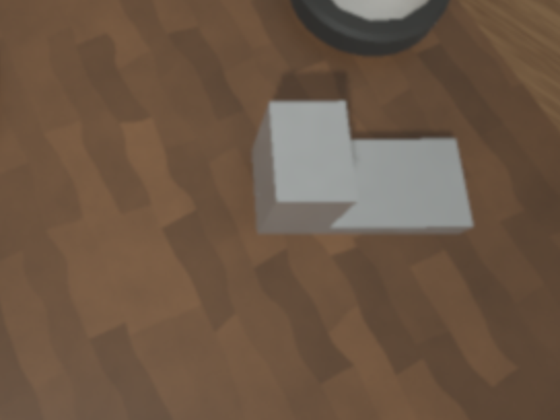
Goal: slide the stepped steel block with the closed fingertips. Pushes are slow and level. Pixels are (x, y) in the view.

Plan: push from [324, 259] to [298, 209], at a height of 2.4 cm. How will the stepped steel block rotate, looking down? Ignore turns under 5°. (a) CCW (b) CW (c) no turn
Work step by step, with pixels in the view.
In the view, it goes mostly up.
The center of mass is at [329, 177].
The push's line passes left of the center of mass.
Pushing up, left of the center of mass, turns it clockwise.
Answer: b
